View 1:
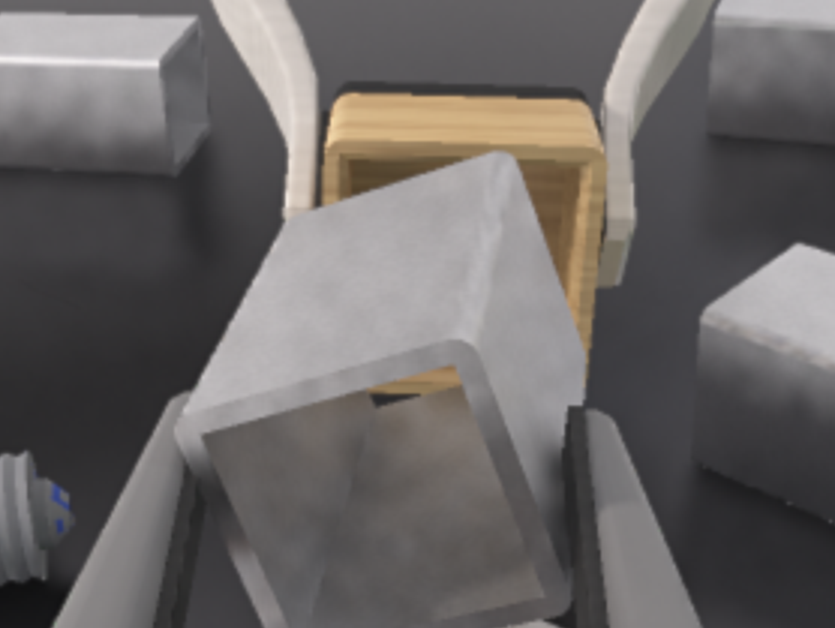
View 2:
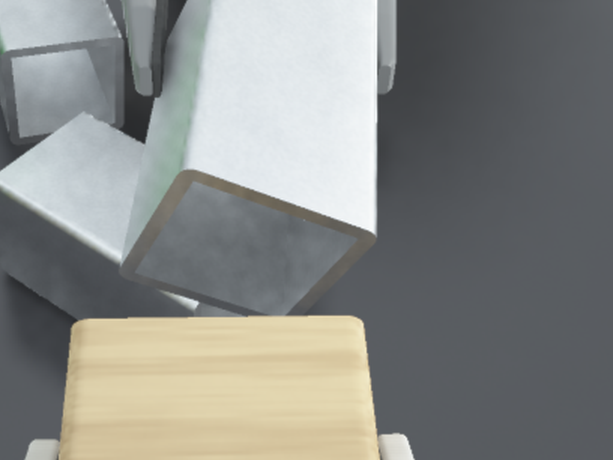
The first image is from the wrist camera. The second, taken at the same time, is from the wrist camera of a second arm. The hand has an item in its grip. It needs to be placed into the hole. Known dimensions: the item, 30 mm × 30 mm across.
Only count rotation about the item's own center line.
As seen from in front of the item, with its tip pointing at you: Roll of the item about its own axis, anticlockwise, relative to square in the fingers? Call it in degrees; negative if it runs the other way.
-23
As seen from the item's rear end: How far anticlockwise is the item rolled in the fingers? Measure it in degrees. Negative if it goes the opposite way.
23
